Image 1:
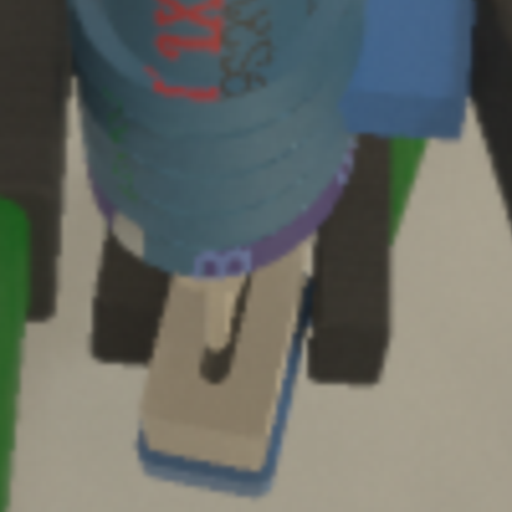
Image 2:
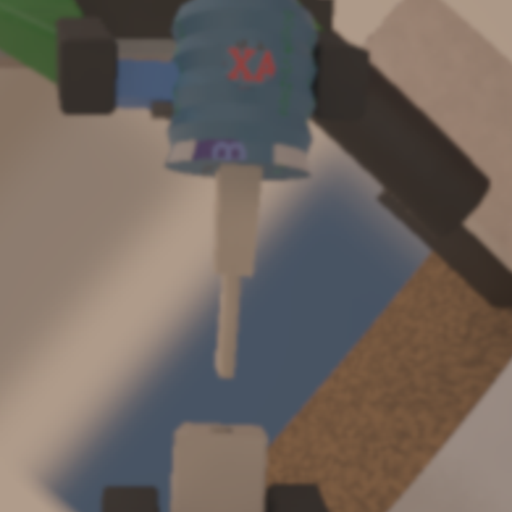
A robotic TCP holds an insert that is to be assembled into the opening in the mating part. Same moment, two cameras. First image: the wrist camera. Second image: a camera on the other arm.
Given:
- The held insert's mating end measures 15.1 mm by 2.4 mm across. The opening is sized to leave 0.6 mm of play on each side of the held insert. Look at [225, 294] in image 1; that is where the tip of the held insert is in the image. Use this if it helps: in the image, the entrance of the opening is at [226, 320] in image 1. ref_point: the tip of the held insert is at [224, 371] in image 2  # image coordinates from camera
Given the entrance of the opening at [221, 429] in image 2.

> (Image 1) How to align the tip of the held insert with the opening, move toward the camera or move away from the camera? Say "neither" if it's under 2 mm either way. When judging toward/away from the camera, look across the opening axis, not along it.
neither

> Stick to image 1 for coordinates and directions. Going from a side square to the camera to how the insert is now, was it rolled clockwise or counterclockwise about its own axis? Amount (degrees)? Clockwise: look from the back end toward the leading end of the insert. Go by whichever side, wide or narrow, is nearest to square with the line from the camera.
10° clockwise

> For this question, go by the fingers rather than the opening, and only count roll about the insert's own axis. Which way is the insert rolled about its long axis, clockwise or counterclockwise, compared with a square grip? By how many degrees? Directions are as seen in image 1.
10° clockwise

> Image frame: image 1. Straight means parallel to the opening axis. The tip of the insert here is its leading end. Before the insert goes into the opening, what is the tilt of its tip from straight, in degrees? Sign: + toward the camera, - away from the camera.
+8°

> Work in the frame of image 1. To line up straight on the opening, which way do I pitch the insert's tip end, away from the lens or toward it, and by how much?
Away from the lens, 8°

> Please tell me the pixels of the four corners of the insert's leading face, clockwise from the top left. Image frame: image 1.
[224, 241], [244, 243], [226, 349], [205, 347]

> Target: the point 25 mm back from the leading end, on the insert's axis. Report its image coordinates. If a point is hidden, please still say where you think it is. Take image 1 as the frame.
[222, 184]

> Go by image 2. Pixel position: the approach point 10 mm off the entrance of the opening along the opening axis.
[224, 373]

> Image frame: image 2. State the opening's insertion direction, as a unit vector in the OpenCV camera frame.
[-0.04, 1.00, -0.06]

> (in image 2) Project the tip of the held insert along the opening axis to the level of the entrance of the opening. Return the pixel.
[221, 429]

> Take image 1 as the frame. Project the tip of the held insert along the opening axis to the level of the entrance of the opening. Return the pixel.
[226, 321]
